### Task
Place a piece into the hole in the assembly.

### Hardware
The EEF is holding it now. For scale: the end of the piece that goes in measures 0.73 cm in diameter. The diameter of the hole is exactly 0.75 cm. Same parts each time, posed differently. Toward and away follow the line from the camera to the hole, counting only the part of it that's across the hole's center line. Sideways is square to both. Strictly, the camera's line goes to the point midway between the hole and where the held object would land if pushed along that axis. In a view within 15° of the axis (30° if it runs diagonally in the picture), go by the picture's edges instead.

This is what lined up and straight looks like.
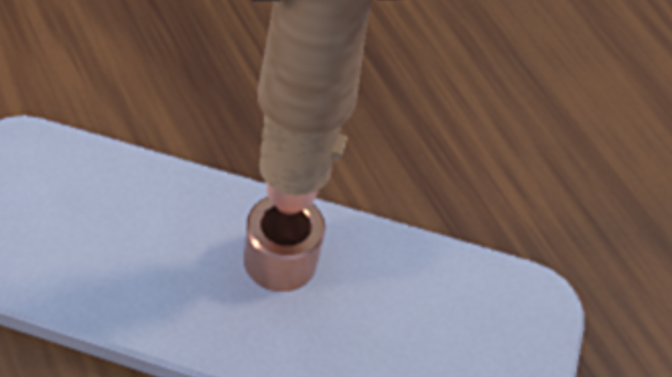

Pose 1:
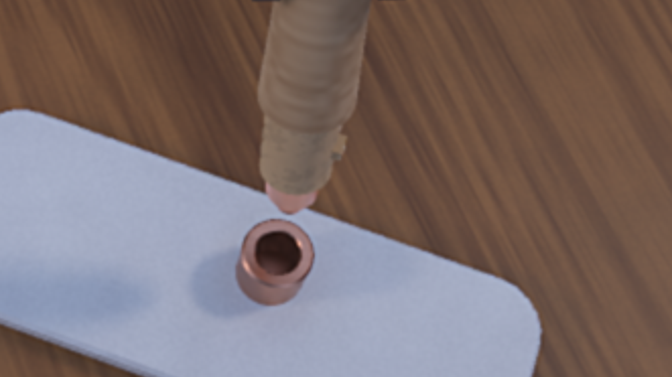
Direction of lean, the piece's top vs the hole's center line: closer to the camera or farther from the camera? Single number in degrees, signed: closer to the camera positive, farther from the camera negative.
-10
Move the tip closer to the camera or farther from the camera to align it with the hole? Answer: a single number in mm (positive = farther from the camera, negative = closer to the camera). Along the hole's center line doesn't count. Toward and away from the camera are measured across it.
-1.2
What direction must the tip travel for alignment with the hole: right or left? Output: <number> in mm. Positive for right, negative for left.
+1.0
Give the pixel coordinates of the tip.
(289, 205)
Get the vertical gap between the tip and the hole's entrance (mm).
15.3 mm

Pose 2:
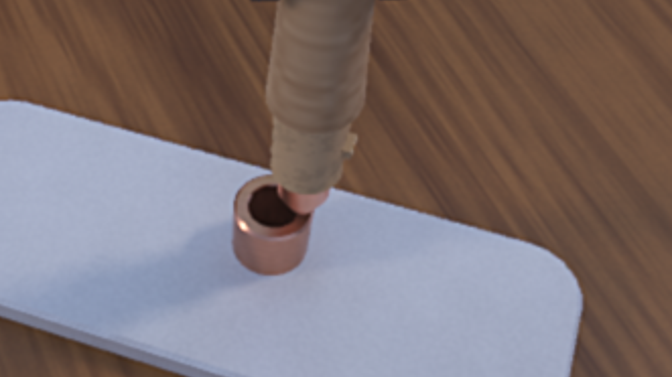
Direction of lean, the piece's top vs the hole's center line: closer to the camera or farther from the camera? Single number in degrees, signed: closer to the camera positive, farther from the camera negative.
0
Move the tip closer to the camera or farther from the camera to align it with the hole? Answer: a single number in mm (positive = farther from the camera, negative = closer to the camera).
+0.1
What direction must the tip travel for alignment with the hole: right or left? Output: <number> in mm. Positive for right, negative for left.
-4.0
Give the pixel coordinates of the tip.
(302, 204)
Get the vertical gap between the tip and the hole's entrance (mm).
1.2 mm

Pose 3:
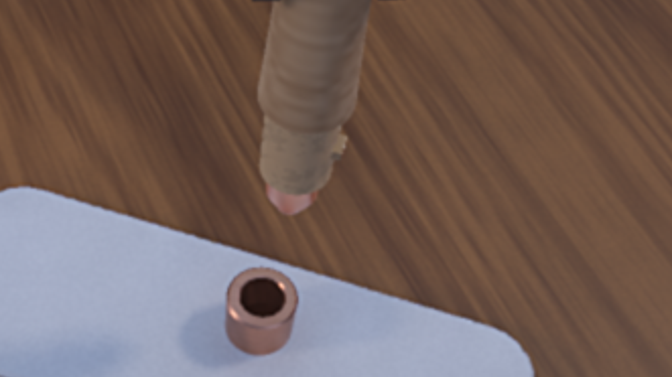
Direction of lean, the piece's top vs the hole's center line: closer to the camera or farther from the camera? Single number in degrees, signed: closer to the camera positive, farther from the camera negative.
0
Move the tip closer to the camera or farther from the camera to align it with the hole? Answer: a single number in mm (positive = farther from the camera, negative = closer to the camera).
-3.3
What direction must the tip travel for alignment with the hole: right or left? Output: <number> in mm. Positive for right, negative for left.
-2.0
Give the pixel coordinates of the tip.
(289, 205)
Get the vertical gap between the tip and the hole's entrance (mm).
21.7 mm

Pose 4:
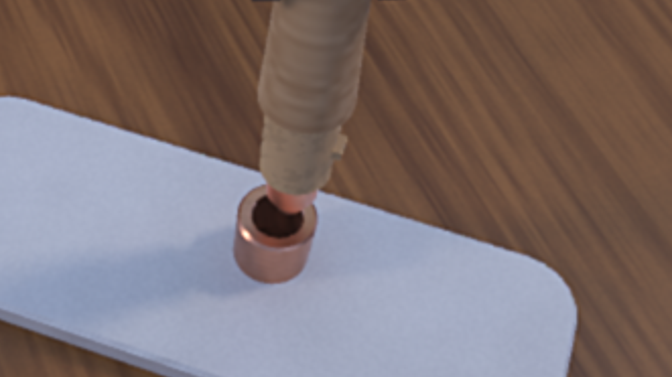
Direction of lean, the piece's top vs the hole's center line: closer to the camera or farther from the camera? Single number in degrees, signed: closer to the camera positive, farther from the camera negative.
-2
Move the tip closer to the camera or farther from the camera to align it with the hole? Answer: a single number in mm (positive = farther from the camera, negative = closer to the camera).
-0.9
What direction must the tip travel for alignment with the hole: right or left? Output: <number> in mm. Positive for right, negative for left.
-1.3
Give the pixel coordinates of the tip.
(289, 205)
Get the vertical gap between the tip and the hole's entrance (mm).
1.8 mm

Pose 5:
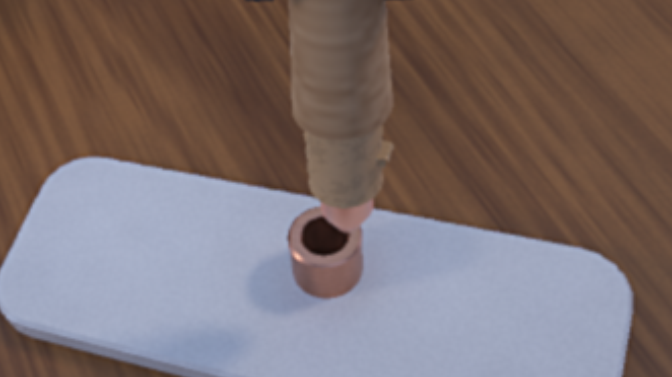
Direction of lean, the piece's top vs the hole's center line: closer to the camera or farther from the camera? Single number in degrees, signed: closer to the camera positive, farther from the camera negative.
-4
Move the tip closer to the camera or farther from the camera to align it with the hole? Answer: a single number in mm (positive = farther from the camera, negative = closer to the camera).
+6.8
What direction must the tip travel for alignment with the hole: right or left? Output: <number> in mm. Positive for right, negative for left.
-3.5
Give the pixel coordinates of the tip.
(348, 222)
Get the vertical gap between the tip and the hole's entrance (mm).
13.0 mm

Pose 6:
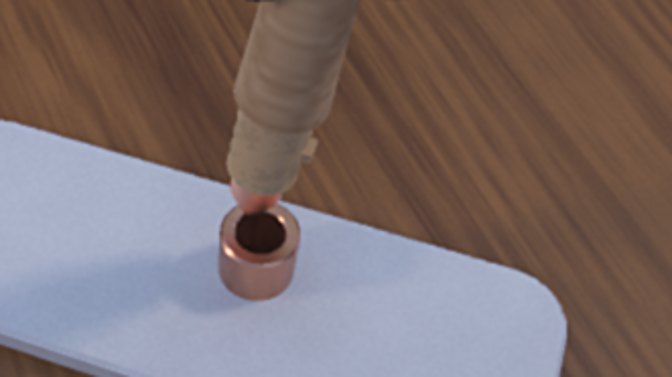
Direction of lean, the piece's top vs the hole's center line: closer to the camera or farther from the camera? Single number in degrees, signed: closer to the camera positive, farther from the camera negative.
-1
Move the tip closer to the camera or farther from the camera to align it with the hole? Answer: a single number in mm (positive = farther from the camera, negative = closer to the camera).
-2.3
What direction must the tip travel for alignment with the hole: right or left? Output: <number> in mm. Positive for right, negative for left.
+1.7
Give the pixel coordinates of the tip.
(251, 205)
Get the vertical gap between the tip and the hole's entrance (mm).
2.9 mm

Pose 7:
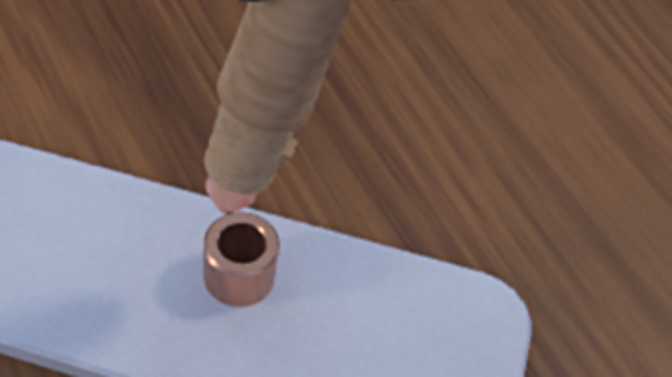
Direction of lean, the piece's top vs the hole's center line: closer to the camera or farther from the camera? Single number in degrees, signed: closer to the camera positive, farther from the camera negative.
-1
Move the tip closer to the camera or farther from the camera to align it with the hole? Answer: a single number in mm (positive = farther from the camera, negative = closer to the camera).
+1.0
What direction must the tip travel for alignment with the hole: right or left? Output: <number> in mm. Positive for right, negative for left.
+2.8
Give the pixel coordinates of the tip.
(225, 203)
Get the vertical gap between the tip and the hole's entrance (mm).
11.3 mm
